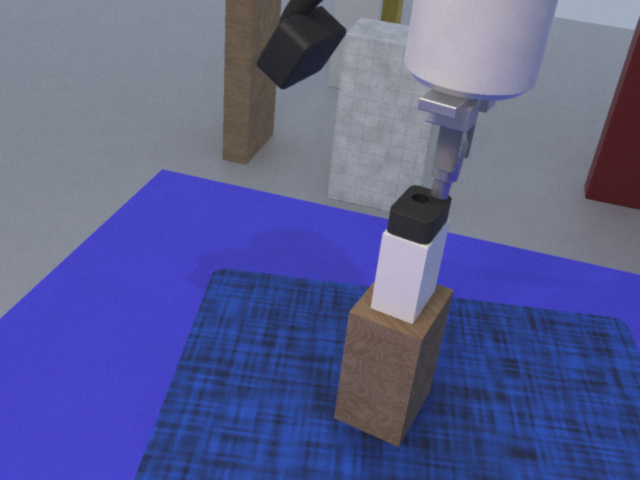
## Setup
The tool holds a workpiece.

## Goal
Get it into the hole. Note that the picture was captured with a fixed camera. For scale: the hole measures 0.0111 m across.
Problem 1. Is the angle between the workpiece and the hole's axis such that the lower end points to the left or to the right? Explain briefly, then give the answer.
Lower end at [438, 197]
10 mm back along its center line: [442, 182]
If it were straight, that would be at [441, 182]
The difference has a component of 1.2 px to the right
At about 1.74 px/mm, that's 1.2 / 1.74 = 0.7 mm
Its upper end leans asin(0.7 / 10) = 4° that way, so its lower end points to the left
=> left
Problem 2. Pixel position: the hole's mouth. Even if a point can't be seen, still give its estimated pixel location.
[420, 198]
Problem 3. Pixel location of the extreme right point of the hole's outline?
[430, 200]
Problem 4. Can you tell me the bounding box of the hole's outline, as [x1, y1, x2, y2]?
[411, 193, 430, 203]
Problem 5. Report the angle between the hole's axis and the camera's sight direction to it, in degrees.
62
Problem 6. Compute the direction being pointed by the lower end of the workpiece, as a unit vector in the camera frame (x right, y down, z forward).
[-0.17, 0.86, 0.49]
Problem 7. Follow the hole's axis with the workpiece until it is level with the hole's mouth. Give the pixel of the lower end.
[437, 199]
